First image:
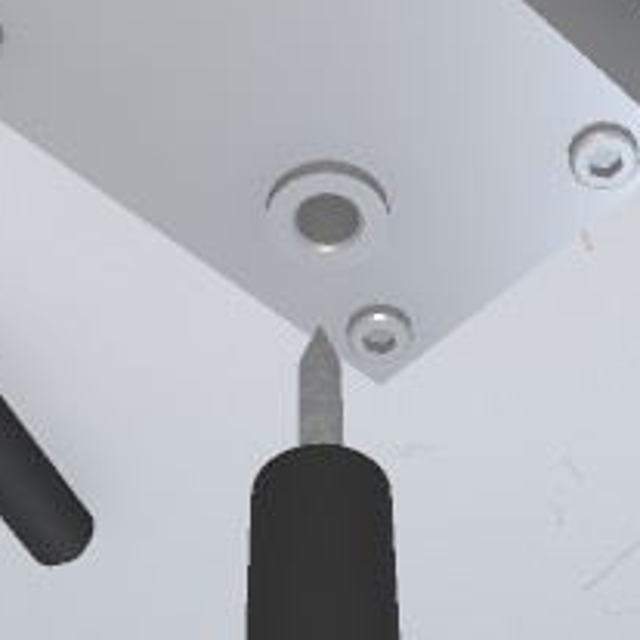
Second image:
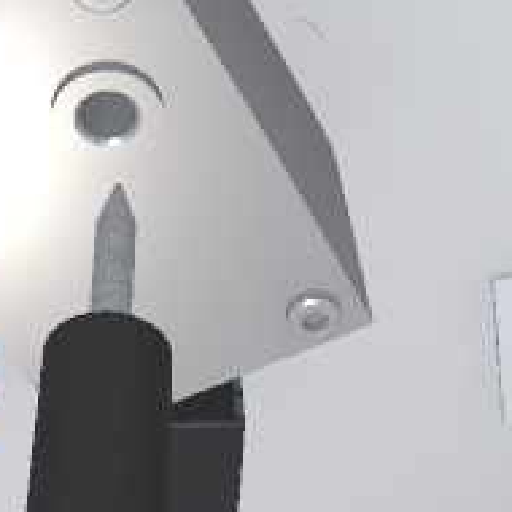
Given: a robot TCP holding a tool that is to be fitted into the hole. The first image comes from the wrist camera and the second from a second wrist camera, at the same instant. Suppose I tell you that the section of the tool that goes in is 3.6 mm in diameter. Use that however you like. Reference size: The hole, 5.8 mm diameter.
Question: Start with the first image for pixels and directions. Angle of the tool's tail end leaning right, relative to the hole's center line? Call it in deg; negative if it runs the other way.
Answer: +1
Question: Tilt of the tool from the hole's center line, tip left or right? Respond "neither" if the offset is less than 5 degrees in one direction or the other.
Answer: neither
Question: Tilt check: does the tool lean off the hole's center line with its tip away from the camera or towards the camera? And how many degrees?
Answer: away, 5 degrees
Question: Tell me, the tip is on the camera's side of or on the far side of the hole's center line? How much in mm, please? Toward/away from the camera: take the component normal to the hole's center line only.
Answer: far side, 1 mm
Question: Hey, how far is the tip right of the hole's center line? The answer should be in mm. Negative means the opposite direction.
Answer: 0
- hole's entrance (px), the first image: (327, 223)
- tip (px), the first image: (319, 328)
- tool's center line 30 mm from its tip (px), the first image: (322, 584)
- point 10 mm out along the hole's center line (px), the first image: (325, 294)
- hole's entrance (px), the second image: (107, 118)
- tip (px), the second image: (118, 184)
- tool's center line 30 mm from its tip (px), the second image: (102, 444)
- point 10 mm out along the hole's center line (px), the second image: (108, 178)
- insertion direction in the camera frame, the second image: [0.05, -0.66, 0.75]
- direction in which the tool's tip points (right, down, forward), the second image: [0.10, -0.71, 0.70]
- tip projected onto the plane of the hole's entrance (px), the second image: (116, 107)
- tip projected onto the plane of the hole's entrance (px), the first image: (322, 235)
